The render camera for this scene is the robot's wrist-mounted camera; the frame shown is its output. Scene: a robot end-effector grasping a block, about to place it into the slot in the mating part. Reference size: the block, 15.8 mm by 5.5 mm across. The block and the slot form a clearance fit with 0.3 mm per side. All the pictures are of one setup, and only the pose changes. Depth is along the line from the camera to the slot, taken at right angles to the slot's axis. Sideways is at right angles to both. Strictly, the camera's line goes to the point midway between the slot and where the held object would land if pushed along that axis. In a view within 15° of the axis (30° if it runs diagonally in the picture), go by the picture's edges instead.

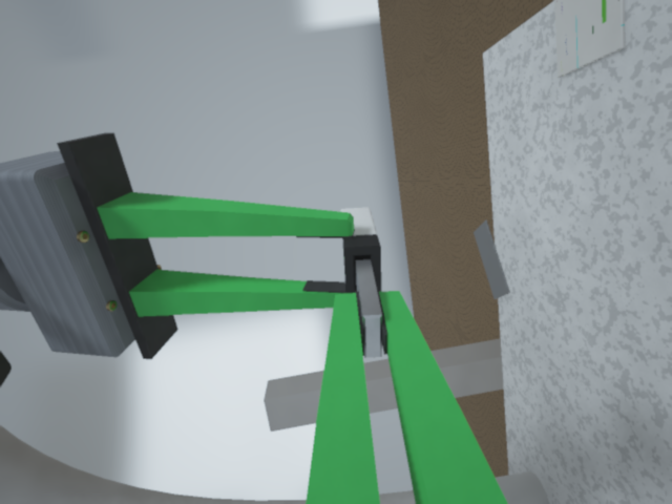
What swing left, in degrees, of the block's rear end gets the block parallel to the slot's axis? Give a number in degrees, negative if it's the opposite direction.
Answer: 0.0

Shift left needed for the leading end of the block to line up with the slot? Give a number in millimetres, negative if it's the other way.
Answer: 0.0

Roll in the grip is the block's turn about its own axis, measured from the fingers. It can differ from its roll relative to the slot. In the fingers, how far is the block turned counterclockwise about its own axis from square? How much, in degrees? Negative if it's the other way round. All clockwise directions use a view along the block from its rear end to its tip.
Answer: 0.0

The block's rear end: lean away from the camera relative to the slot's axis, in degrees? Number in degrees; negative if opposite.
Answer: 0.0

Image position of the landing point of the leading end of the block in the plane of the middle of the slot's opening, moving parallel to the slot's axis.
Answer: (363, 275)

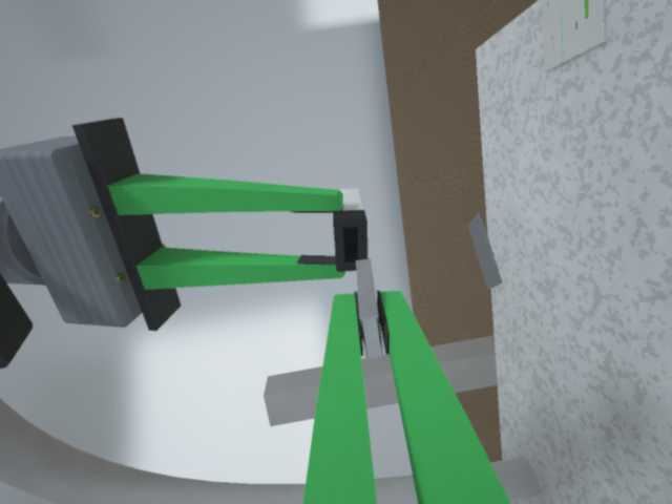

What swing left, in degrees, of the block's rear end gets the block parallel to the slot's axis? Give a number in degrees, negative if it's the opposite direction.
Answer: -1.9

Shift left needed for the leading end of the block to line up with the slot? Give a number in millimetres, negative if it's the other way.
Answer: 4.0

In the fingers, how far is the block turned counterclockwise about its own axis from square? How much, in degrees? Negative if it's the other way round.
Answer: 6.0

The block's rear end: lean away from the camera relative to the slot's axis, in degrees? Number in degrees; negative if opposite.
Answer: 0.7

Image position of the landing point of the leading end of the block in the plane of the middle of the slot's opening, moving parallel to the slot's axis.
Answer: (362, 254)

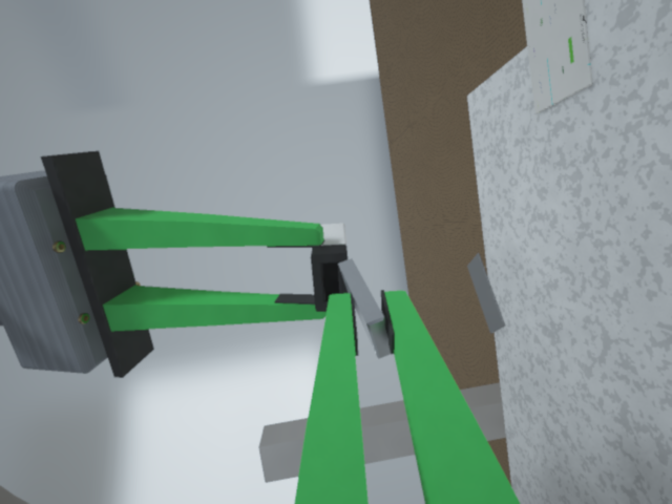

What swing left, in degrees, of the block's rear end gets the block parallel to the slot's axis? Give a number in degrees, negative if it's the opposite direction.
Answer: 12.9

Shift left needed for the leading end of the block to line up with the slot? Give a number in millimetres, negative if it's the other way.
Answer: 7.4

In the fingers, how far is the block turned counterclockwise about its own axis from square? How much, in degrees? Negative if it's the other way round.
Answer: 12.8

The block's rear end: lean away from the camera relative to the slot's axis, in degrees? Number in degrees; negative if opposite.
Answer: 10.2

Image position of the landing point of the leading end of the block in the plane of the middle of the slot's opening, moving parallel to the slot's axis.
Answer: (349, 274)

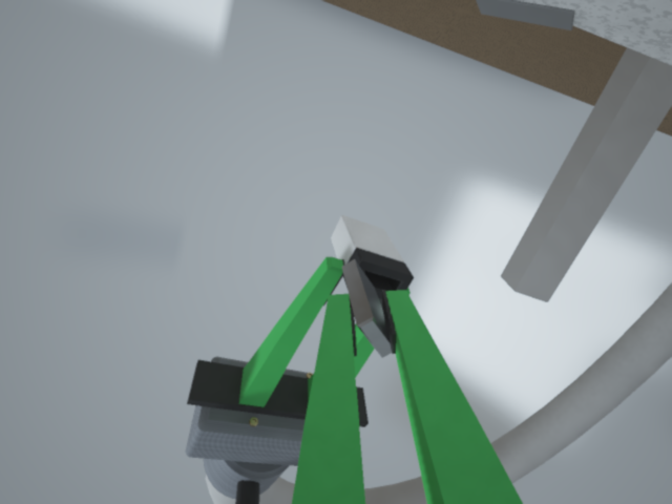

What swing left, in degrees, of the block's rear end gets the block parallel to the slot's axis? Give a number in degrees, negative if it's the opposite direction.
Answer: -1.8

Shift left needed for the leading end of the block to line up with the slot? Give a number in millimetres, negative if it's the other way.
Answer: -7.0

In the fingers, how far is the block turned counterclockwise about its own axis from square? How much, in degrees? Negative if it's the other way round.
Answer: 28.0

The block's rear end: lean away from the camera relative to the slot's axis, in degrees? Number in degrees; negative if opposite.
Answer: -2.9

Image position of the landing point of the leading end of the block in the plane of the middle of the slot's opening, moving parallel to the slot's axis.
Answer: (357, 273)

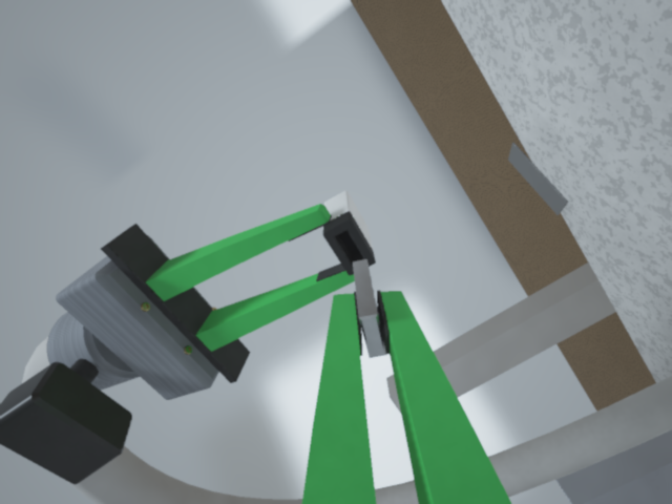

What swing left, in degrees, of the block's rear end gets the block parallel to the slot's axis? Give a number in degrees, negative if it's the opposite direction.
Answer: 0.0

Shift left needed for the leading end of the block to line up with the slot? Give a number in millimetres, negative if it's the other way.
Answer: 4.1

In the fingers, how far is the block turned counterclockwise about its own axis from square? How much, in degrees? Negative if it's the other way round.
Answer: 9.7

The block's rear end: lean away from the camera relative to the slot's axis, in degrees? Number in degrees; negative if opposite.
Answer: 0.0

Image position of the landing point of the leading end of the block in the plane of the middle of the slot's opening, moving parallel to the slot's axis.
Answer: (359, 249)

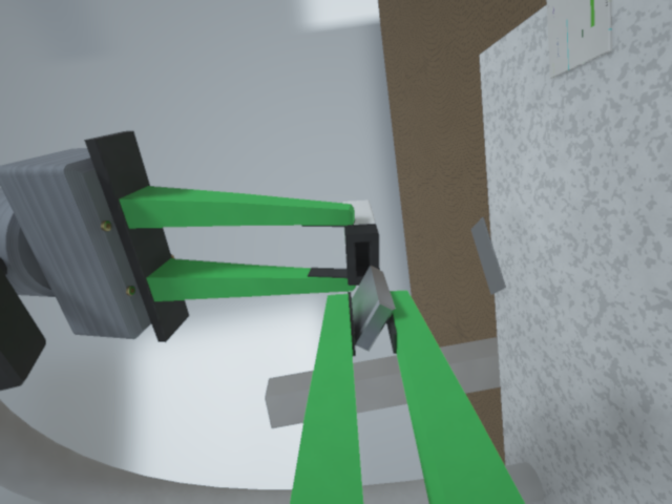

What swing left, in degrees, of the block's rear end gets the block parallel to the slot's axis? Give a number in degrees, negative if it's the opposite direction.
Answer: 0.0

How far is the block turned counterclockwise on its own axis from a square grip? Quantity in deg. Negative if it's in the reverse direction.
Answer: -30.7

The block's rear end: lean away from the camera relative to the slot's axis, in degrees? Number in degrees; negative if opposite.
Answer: -11.7

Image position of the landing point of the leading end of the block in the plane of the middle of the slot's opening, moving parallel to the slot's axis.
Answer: (363, 264)

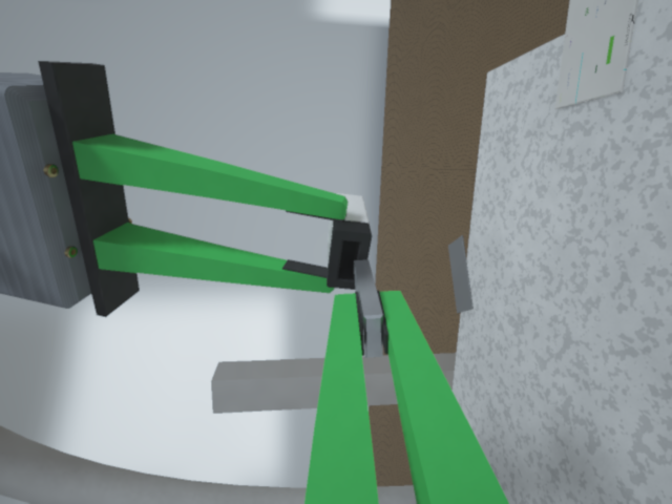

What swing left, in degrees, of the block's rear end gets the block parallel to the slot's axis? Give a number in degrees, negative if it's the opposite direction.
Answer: 1.6

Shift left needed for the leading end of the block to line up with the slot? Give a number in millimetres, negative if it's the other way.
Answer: 4.3

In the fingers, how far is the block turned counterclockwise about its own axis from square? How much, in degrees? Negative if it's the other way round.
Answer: 0.0

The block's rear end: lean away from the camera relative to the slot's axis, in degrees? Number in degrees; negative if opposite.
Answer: -0.7

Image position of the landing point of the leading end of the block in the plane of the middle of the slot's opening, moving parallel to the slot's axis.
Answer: (361, 276)
